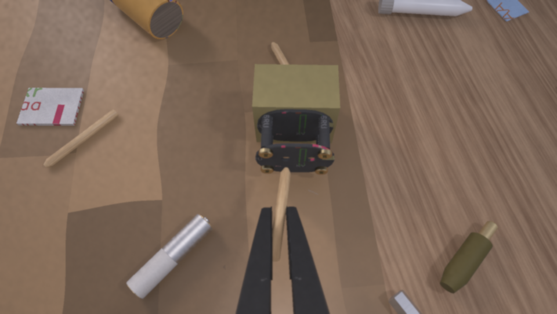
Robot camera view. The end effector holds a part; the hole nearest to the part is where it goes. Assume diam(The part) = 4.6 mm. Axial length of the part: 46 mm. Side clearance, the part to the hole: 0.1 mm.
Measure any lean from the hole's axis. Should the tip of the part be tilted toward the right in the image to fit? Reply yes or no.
no
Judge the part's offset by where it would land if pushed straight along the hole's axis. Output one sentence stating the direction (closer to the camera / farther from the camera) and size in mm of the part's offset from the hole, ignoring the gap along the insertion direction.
The part is 3.3 mm closer to the camera.
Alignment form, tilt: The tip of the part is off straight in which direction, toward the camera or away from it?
The tip is off straight by 16° away from the camera.
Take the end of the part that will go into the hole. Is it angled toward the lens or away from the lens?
Away from the lens
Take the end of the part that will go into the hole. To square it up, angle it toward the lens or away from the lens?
Toward the lens
